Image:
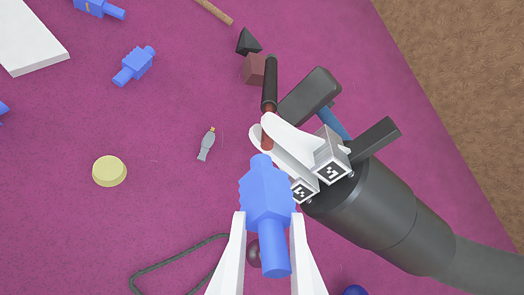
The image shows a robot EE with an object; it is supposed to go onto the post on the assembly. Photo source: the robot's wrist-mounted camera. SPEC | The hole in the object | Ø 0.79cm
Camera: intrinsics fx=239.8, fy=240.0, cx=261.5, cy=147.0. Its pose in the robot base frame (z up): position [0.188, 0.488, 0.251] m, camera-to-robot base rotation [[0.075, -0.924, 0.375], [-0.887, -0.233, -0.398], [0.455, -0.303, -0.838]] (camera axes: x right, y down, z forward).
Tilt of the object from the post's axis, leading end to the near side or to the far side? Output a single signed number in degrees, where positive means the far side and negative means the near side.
-5
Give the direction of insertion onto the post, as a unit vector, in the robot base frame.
[0.88, -0.20, -0.44]
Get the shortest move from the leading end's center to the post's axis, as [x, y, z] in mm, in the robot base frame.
[0.1, -2.4, 1.3]
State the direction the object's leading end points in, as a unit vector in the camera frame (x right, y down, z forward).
[-0.11, -0.69, 0.71]
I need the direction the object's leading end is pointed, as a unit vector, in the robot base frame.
[0.90, -0.02, -0.44]
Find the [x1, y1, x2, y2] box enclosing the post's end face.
[260, 140, 273, 150]
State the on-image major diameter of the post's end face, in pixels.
13
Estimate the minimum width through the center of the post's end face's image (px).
10
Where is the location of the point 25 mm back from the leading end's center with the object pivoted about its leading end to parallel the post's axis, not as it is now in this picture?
(257, 199)
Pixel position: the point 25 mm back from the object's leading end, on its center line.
(266, 202)
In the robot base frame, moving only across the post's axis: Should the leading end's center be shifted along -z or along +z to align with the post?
+z
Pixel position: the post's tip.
(266, 145)
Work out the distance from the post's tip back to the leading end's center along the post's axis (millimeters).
12
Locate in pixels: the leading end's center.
(260, 160)
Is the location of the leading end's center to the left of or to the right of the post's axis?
Left
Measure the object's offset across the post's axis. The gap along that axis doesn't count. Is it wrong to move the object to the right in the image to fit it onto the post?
No
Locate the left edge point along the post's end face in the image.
(260, 145)
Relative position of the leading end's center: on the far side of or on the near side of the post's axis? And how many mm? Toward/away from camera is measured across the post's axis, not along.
0 mm
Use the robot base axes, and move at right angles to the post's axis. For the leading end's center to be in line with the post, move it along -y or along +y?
-y
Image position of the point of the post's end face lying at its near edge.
(267, 140)
